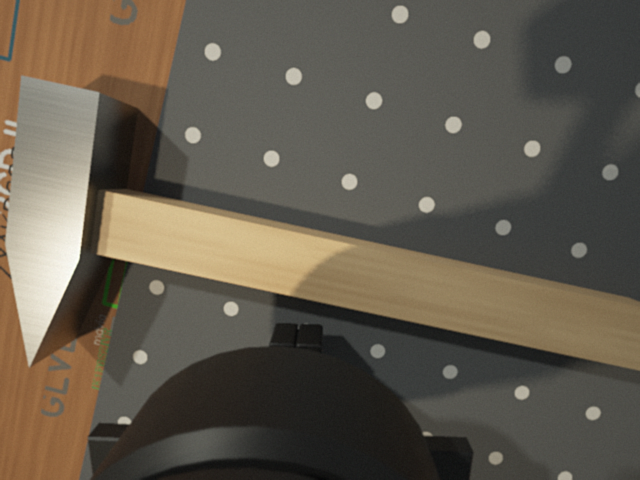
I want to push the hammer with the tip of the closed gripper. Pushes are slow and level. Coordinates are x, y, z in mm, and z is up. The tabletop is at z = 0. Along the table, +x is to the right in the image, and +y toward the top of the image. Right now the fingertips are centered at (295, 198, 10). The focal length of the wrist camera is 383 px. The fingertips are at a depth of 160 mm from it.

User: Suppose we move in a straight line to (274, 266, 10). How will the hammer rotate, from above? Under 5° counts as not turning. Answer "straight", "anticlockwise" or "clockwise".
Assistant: anticlockwise

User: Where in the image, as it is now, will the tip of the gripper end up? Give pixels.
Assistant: (243, 182)
